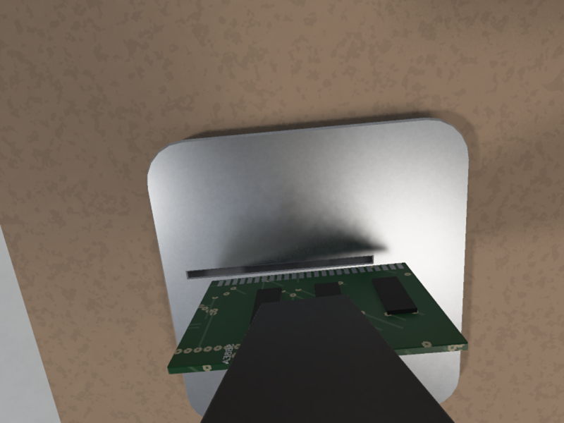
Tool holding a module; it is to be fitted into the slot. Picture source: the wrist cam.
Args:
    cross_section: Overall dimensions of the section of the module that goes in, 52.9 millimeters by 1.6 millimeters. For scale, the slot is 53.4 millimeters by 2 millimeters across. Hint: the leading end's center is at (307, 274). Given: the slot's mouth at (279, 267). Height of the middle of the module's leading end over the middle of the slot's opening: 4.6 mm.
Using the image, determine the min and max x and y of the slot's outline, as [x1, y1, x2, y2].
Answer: [187, 256, 371, 278]
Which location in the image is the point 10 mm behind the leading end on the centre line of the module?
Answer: (308, 291)
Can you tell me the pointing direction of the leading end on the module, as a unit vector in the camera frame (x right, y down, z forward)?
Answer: [0.03, -0.26, 0.97]
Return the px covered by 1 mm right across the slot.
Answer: 3.5
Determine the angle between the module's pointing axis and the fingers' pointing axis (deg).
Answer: 2 degrees
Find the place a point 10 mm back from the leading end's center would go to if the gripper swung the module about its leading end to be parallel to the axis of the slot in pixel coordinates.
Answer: (309, 291)
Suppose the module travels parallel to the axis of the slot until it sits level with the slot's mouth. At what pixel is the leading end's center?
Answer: (306, 267)
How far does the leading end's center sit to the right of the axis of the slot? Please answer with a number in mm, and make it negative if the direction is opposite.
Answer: 8
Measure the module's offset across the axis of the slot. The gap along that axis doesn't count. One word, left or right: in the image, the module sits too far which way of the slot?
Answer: right
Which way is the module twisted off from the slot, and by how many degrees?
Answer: Counterclockwise, 2°
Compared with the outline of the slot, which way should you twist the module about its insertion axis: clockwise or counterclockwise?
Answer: Twist it clockwise.
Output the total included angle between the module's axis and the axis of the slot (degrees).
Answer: 2 degrees
